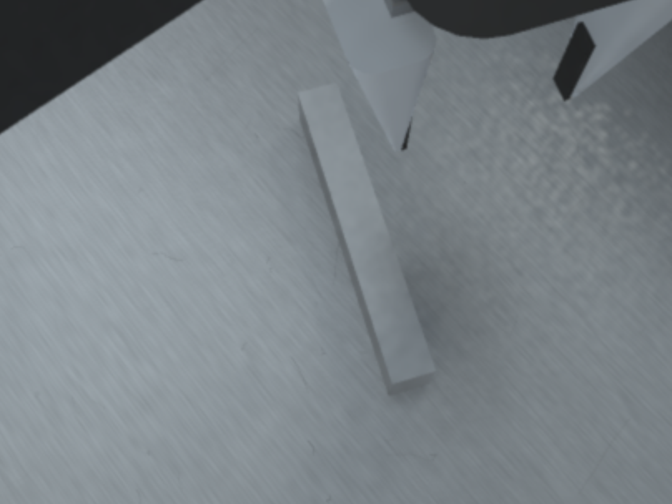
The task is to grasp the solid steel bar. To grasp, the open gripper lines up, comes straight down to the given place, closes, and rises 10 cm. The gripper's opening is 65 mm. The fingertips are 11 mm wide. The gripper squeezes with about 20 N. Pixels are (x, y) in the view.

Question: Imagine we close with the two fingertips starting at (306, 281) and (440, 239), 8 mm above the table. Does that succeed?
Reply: Yes
